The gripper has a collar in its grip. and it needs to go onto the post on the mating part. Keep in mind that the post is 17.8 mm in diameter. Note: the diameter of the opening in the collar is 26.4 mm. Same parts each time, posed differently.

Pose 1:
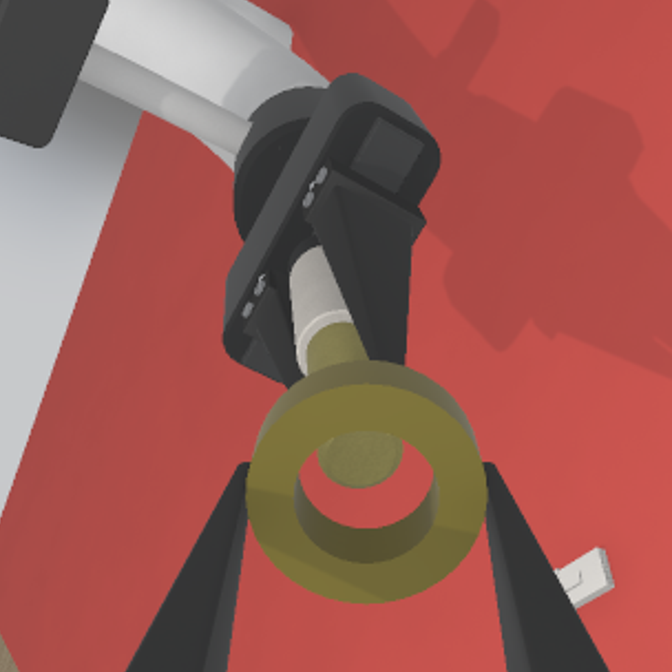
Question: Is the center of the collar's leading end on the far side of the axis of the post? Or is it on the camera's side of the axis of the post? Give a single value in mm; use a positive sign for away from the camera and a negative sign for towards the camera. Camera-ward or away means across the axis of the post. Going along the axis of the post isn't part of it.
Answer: -3.0

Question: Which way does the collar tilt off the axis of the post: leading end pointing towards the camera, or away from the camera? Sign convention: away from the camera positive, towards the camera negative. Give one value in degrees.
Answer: 8

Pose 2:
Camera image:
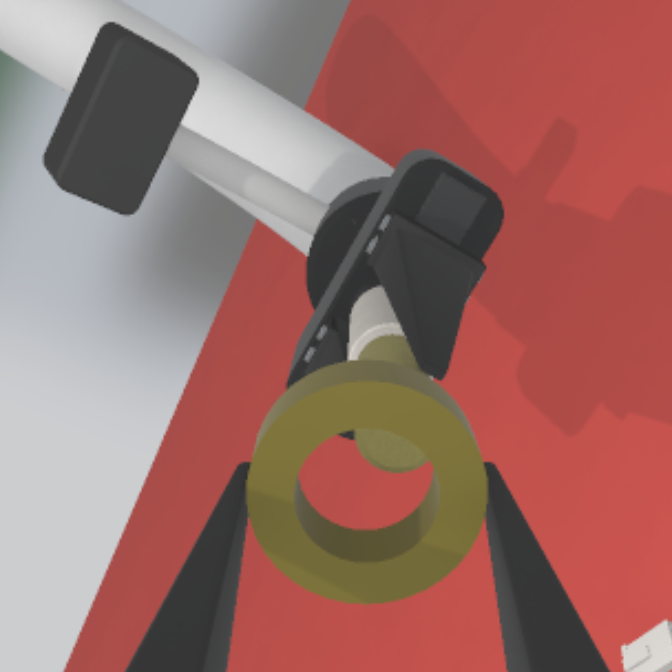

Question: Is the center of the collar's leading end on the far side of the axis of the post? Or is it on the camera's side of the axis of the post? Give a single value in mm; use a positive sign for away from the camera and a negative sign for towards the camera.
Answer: 3.0

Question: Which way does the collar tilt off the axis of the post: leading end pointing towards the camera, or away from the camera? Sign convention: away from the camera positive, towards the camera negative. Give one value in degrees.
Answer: -1

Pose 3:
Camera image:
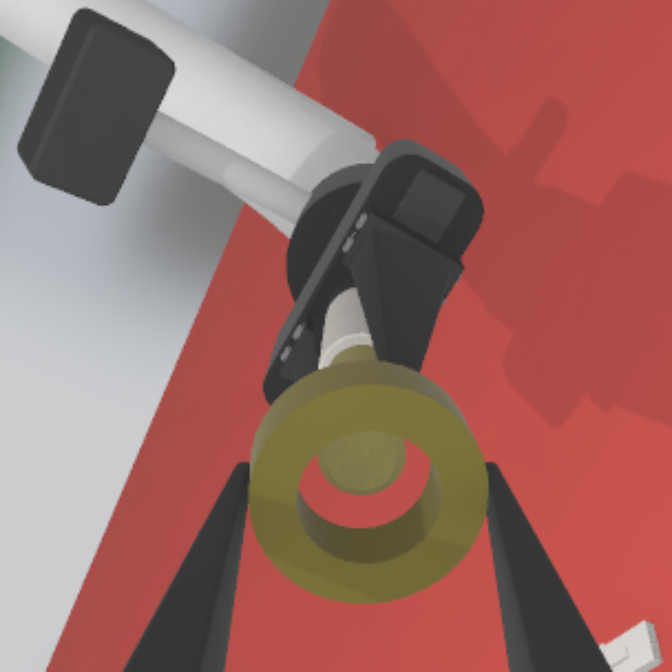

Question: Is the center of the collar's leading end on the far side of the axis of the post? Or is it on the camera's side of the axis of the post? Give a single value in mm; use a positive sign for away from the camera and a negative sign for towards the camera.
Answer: -0.1

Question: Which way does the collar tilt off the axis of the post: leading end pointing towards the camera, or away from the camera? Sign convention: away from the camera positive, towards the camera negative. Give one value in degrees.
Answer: 0
